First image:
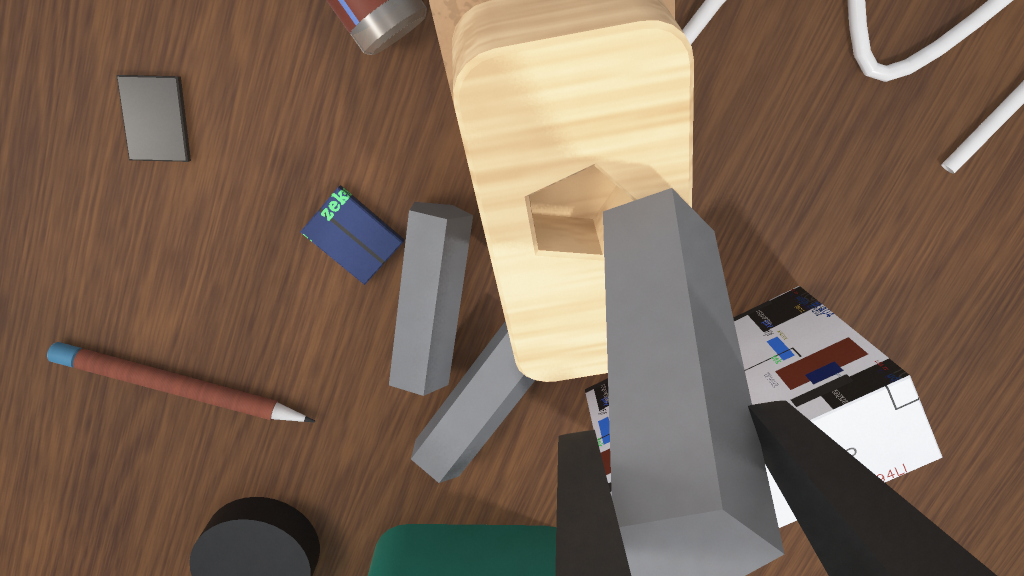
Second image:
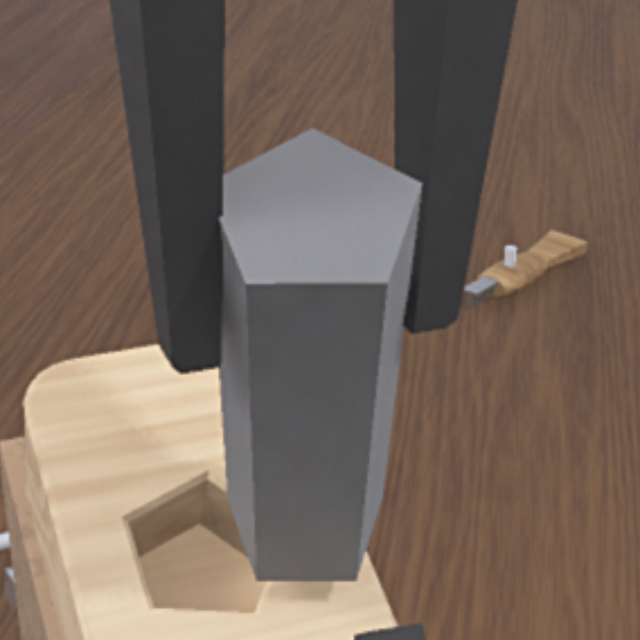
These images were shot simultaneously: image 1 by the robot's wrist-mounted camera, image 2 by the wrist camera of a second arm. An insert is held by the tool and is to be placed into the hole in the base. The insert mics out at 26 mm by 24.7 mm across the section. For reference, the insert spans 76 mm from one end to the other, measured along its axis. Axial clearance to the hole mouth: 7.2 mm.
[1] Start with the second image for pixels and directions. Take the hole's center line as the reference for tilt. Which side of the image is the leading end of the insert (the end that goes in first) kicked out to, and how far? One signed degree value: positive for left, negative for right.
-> -8°
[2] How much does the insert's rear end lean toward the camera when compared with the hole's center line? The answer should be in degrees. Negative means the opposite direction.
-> 4
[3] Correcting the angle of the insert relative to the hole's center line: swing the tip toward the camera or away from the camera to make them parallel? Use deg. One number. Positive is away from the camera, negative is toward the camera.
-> -4
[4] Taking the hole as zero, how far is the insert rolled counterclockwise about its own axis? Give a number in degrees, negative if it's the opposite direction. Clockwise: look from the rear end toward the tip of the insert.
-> 0
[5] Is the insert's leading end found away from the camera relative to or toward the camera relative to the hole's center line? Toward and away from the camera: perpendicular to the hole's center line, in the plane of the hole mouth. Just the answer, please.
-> Away
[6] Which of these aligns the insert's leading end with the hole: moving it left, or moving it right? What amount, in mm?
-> Left, 14.9 mm
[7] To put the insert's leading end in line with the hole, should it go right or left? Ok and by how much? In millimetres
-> Left, 14.9 mm
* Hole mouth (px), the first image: (581, 218)
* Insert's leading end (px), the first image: (653, 235)
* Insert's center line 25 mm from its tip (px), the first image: (662, 312)
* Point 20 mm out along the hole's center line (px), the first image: (595, 273)
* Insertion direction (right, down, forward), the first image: [-0.08, -0.66, 0.75]
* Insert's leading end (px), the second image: (305, 520)
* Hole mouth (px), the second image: (206, 546)
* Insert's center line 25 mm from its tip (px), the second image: (307, 440)
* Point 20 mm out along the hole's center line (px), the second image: (219, 481)
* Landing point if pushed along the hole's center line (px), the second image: (298, 542)
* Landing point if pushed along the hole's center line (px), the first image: (646, 217)
